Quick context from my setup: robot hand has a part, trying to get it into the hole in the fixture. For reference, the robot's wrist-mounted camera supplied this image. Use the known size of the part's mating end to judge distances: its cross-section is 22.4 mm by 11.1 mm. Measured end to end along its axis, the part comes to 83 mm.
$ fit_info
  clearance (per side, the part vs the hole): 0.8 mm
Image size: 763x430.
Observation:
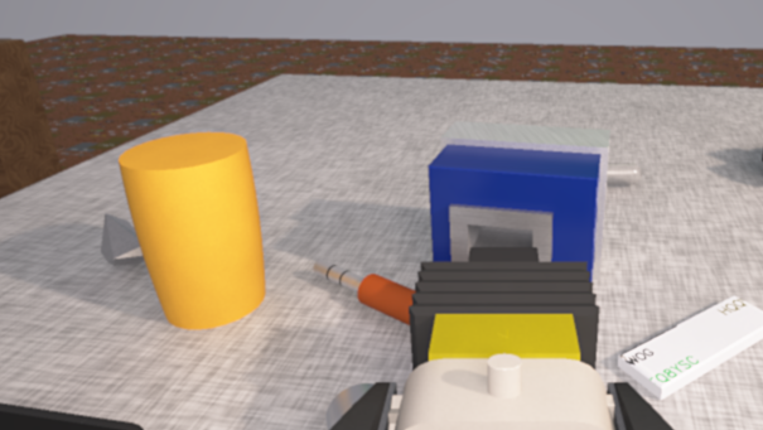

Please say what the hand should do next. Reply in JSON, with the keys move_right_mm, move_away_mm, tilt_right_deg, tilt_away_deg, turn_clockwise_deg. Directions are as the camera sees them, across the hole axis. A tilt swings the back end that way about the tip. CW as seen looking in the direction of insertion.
{"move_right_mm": -3.5, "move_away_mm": 3.8, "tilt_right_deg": -10, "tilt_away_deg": 5, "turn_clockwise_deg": 0}

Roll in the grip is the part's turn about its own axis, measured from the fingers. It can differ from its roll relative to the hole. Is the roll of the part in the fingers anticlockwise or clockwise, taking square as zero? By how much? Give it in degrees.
0.0 degrees

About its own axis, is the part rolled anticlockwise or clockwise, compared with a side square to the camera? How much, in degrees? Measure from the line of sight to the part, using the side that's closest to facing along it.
clockwise, 0.3 degrees
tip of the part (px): x=503, y=260
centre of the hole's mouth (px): x=499, y=242
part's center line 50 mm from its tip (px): x=504, y=357
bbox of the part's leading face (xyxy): [471, 247, 535, 274]
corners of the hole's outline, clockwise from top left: x=467, y=224, x=533, y=230, x=532, y=261, x=468, y=255
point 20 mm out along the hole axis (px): x=487, y=271
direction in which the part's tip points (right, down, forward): [0.00, -0.34, 0.94]
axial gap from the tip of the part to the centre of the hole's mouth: 16.4 mm
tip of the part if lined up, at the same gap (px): x=490, y=265
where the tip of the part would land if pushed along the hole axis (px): x=512, y=238
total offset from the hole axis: 5.2 mm
